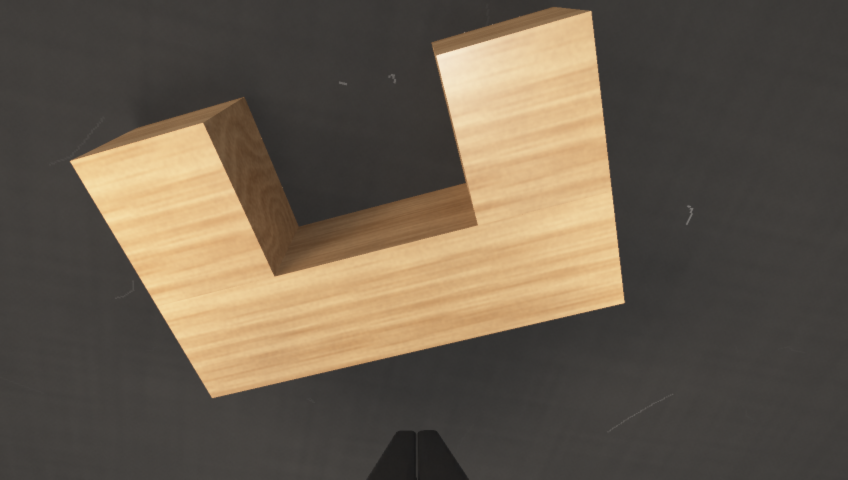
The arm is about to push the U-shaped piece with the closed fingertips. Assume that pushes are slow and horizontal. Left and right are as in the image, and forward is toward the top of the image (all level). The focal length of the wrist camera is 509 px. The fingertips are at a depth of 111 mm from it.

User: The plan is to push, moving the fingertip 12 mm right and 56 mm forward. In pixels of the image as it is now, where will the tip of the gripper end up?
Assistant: (487, 217)

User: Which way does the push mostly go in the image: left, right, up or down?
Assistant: up

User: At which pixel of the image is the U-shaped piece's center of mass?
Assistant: (379, 230)

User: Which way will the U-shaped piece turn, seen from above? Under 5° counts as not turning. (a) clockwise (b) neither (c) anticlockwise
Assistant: c

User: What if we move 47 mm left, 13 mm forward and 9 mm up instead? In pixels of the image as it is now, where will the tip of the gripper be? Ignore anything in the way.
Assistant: (170, 446)
